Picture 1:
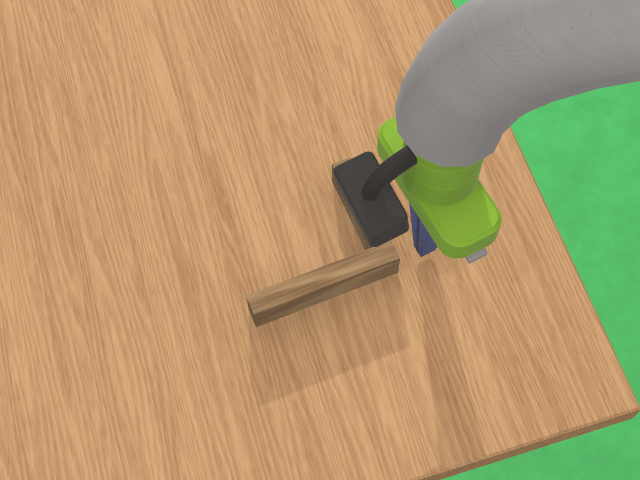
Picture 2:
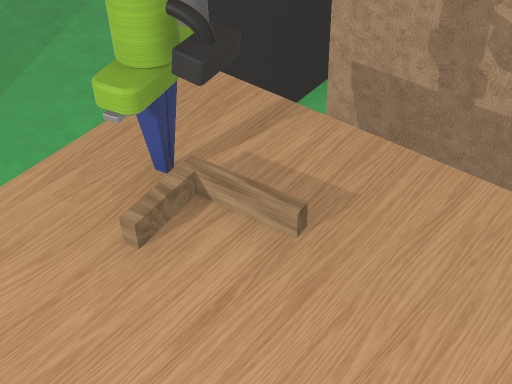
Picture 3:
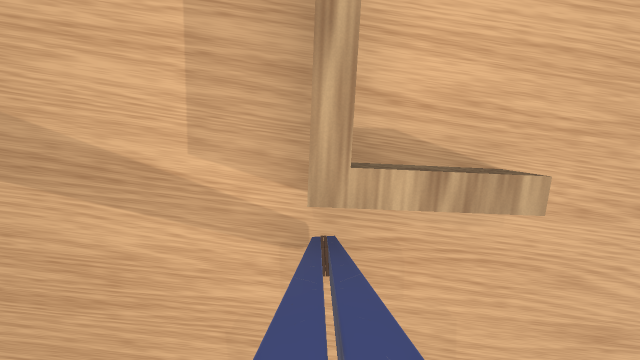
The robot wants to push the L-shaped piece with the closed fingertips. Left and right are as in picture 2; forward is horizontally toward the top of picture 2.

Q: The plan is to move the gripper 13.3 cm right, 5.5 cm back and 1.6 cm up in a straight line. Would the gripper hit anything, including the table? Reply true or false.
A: true
